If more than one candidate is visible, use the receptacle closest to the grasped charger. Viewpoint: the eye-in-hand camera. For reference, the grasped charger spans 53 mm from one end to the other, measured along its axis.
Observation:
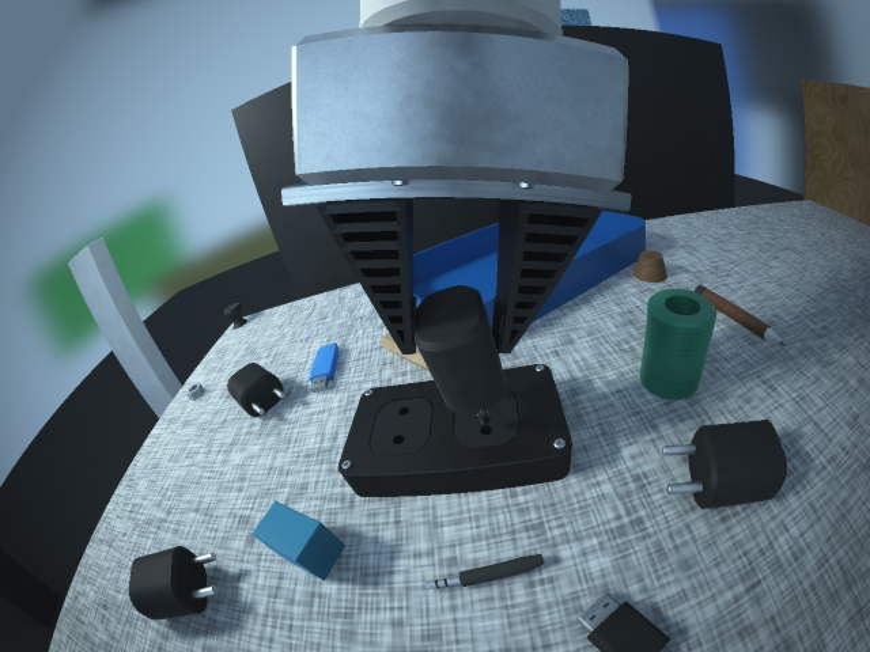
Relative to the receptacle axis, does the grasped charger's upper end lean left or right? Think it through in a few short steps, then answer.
Tip at x=482, y=403
50 mm back along its center line: x=449, y=318
If it were straight, that would be at x=461, y=306
The difference has a component of 13.5 px left
At about 2.79 px/mm, that's 13.5 / 2.79 = 4.8 mm
Its upper end leans asin(4.8 / 50) = 6° that way, so its tip points right
Answer: left
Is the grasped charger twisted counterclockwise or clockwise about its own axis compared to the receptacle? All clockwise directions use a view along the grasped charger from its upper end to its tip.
counterclockwise
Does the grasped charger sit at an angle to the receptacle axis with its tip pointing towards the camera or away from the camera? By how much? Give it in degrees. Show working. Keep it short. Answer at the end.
Tip at x=482, y=403
50 mm back along its center line: x=449, y=318
If it were straight, that would be at x=461, y=306
The difference has a component of 7.4 px towards the camera
At about 1.32 px/mm, that's 7.4 / 1.32 = 5.6 mm
Its upper end leans asin(5.6 / 50) = 6° that way, so its tip points away from the camera
Answer: 6 degrees away
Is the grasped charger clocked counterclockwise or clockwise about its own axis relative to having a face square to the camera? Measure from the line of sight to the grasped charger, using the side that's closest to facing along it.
clockwise
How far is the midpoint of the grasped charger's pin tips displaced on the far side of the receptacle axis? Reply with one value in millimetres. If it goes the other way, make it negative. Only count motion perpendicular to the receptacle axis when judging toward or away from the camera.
-0.5
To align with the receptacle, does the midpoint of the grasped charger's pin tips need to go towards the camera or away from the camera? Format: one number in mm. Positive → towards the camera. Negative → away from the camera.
-0.5
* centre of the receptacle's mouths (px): x=485, y=414
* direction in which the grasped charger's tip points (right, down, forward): [0.32, 0.75, 0.58]
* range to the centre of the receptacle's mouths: 16.1 cm
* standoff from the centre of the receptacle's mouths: 8.0 mm
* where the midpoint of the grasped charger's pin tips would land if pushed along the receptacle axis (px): x=485, y=415
